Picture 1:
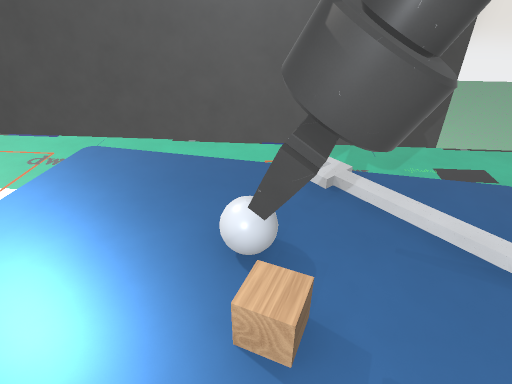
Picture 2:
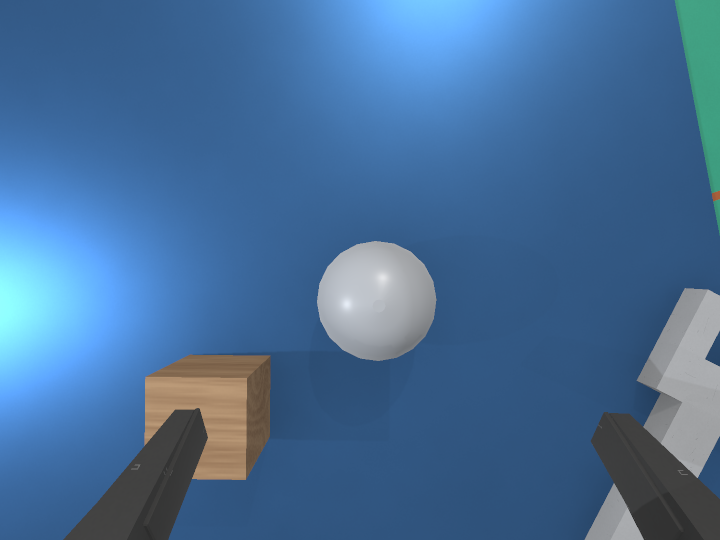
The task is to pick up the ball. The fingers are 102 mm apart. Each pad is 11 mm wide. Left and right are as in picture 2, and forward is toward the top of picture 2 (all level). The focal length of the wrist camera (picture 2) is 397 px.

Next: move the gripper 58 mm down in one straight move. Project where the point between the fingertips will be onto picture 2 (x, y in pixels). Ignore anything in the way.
(386, 368)

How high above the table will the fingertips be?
17 mm

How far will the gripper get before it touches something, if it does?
About 37 mm

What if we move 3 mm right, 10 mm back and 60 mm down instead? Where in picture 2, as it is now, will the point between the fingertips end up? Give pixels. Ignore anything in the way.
(393, 392)

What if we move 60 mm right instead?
(631, 425)

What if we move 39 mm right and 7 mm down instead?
(537, 415)

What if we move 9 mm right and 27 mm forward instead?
(436, 319)
